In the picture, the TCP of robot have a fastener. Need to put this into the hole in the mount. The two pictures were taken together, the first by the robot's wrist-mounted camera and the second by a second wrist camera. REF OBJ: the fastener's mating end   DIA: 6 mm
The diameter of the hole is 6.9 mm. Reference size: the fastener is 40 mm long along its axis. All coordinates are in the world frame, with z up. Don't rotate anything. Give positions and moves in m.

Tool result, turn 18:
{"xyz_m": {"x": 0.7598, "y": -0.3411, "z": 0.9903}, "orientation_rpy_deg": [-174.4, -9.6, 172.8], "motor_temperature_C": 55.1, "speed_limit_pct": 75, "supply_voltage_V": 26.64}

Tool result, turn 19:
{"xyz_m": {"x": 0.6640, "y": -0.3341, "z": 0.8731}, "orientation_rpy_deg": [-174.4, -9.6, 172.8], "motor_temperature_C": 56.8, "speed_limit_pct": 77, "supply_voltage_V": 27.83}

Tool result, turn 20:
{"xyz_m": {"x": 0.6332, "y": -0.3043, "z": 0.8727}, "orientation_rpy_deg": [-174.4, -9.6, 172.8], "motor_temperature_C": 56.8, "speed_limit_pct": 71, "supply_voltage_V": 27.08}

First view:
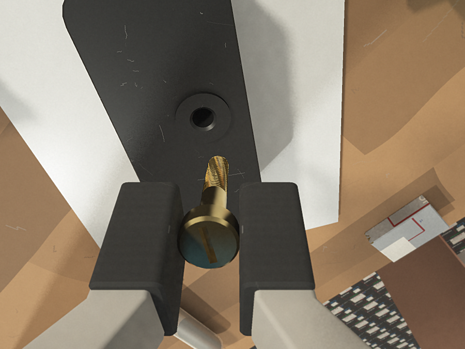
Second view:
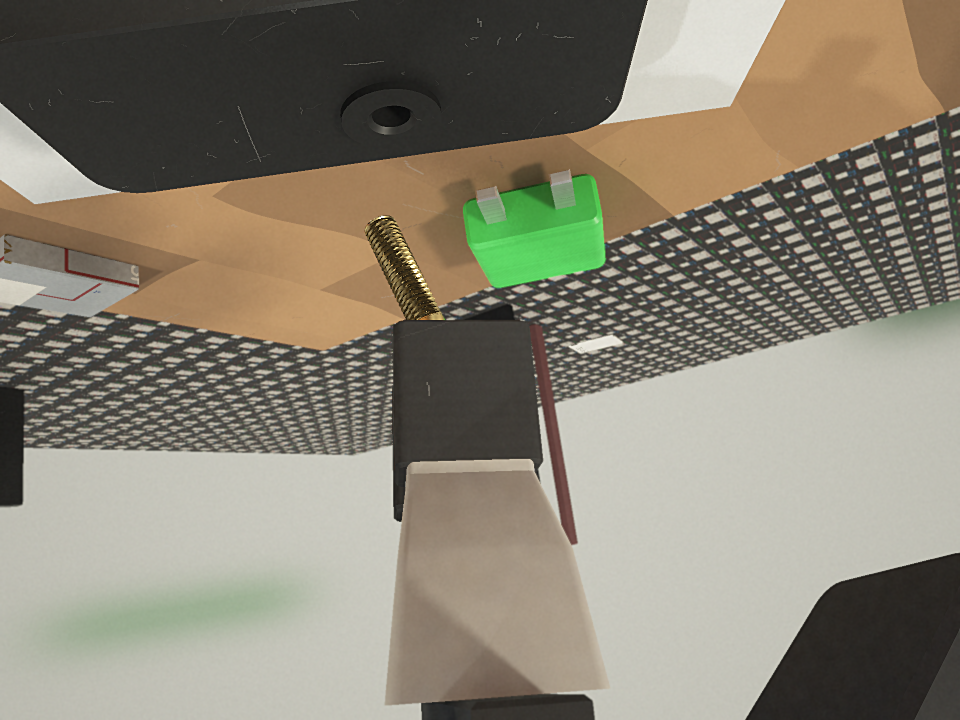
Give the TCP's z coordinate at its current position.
0.8727 m

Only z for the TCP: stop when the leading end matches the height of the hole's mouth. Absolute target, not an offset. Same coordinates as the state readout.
{"x": 0.6332, "y": -0.3043, "z": 0.8535}

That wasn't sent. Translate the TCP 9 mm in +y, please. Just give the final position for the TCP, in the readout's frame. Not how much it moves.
{"x": 0.6332, "y": -0.2953, "z": 0.8727}
